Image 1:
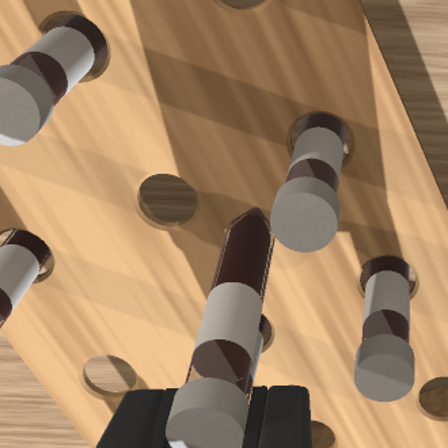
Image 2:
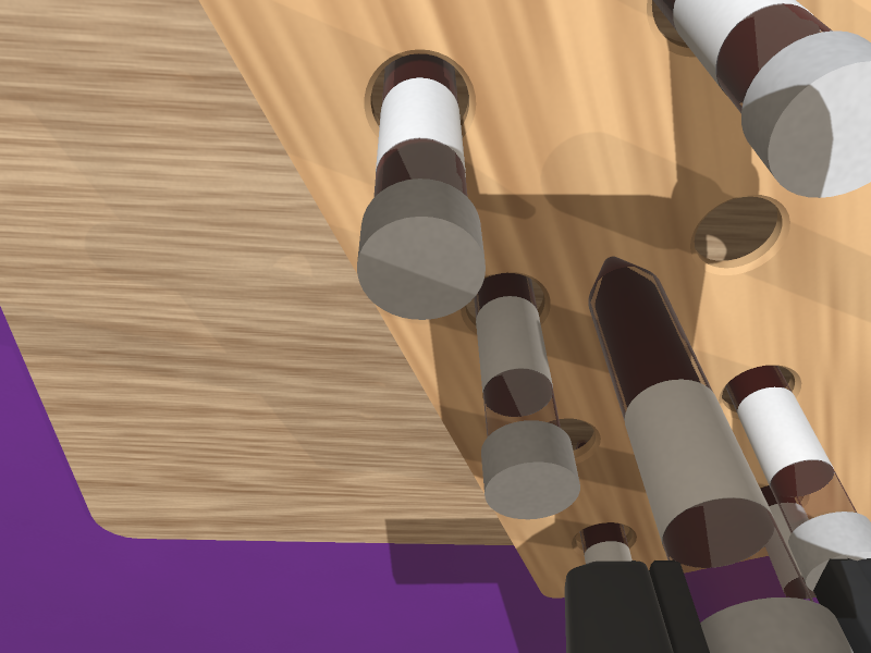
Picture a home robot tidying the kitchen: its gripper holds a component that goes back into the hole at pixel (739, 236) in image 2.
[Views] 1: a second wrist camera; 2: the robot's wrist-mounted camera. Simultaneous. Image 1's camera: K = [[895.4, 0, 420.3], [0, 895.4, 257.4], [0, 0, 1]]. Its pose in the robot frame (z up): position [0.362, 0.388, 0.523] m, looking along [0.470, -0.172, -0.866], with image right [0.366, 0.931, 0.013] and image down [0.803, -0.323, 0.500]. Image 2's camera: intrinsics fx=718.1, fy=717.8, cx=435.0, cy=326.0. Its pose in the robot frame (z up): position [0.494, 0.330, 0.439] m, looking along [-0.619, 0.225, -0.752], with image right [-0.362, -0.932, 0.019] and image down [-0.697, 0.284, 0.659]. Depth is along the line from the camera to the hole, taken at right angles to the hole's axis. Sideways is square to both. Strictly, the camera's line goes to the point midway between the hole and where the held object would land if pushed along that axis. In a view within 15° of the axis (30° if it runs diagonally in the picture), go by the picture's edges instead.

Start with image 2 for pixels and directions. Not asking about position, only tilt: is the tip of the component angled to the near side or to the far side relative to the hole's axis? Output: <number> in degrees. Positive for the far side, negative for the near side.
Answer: 5
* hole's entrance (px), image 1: [166, 202]
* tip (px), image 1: [256, 211]
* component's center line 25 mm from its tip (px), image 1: [239, 284]
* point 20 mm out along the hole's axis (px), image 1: [142, 248]
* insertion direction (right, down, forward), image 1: [-0.01, -0.50, 0.87]
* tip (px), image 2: [611, 263]
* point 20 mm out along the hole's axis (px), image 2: [793, 326]
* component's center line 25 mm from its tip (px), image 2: [657, 378]
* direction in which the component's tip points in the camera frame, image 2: [0.00, -0.59, 0.81]
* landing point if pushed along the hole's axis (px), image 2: [603, 240]
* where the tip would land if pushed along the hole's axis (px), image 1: [260, 199]
